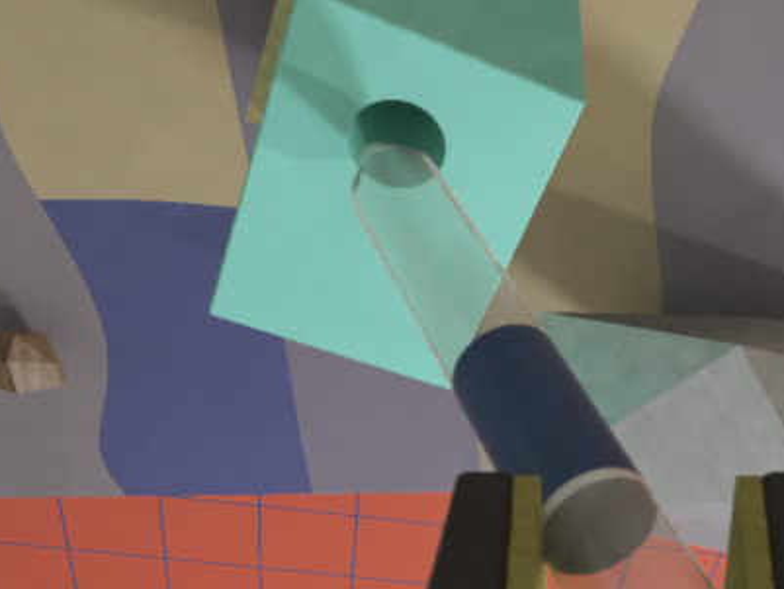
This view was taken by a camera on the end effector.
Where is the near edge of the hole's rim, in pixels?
(403, 100)
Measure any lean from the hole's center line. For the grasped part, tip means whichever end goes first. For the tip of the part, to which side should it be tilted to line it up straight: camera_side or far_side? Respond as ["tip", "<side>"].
["tip", "camera_side"]
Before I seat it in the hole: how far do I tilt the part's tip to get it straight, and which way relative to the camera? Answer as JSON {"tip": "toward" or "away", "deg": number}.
{"tip": "toward", "deg": 8}
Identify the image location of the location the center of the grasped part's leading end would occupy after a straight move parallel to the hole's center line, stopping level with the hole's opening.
(374, 150)
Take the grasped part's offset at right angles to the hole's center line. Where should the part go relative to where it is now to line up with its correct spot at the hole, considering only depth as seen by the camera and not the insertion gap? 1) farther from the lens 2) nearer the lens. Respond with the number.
2
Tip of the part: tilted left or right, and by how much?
Left by 19°
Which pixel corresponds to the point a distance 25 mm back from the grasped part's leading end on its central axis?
(426, 241)
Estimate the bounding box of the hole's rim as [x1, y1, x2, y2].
[347, 99, 446, 188]
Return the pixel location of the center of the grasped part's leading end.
(374, 153)
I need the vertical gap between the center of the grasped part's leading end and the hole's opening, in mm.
0.7
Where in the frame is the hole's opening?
(397, 145)
